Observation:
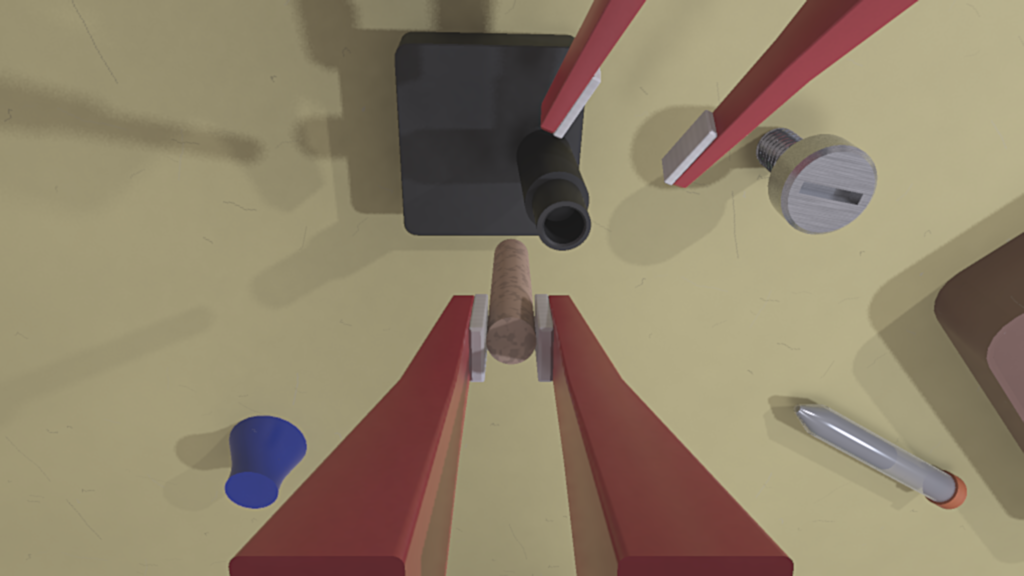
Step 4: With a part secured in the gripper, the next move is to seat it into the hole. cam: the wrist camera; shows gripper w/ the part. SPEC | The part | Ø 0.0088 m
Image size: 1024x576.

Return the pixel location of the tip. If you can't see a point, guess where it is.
[511, 255]
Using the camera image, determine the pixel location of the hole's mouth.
[564, 226]
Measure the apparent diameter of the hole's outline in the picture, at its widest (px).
41 px
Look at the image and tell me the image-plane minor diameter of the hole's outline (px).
36 px
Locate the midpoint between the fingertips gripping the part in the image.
[511, 317]
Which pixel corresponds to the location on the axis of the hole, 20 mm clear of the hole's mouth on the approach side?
[574, 263]
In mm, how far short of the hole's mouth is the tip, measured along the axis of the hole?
7.5 mm
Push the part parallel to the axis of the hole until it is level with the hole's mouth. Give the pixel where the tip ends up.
[509, 242]
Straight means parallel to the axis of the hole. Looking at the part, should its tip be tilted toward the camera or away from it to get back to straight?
toward
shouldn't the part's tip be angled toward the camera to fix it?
yes
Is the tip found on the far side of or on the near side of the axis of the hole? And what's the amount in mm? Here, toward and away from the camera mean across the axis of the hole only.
Far side, 1.2 mm
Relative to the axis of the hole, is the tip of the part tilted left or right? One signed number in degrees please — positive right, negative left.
1
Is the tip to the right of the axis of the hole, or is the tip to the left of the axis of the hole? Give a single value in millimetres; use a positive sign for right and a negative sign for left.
-14.9
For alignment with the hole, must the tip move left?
No
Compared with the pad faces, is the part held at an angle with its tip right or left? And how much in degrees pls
0°
